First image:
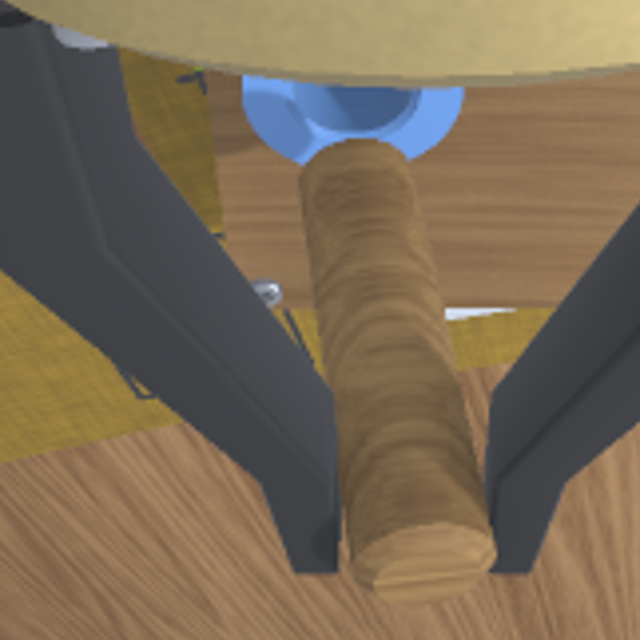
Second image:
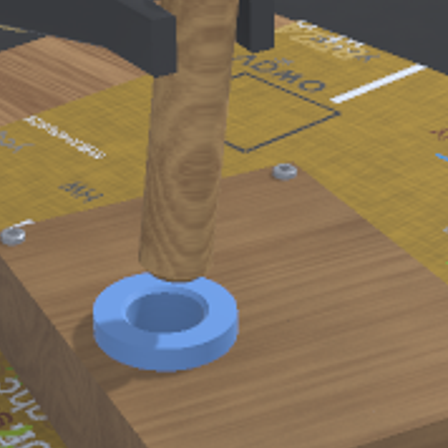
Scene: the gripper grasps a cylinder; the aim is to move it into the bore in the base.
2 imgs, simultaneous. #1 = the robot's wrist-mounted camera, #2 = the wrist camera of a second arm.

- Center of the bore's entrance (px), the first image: (352, 93)
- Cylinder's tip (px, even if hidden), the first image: (354, 171)
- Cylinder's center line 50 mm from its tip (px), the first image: (406, 461)
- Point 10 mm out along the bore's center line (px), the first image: (352, 136)
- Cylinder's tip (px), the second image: (174, 270)
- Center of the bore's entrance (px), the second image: (164, 308)
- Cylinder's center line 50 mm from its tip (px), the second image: (195, 45)
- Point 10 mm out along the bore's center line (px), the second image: (164, 268)
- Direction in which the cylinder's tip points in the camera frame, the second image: [-0.06, 0.94, 0.33]
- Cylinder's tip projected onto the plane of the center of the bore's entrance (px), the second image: (175, 319)
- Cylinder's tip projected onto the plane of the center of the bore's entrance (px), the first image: (353, 118)
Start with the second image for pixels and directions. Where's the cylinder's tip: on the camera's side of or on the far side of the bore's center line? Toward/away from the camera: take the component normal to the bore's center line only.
Camera's side
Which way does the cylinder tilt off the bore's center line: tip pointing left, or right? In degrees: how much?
Left, 5.5°
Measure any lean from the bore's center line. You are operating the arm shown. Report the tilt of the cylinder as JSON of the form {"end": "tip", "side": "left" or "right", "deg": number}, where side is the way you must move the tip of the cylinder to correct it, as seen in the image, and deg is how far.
{"end": "tip", "side": "right", "deg": 5.5}
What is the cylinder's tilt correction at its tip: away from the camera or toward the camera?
The tip needs 3.1° away from the camera.
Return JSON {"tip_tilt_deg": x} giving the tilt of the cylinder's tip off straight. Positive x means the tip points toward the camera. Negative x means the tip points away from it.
{"tip_tilt_deg": 3.1}
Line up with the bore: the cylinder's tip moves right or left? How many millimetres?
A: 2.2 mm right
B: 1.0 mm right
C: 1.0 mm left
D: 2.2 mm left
D
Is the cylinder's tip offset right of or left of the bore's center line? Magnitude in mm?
Right, 2.2 mm
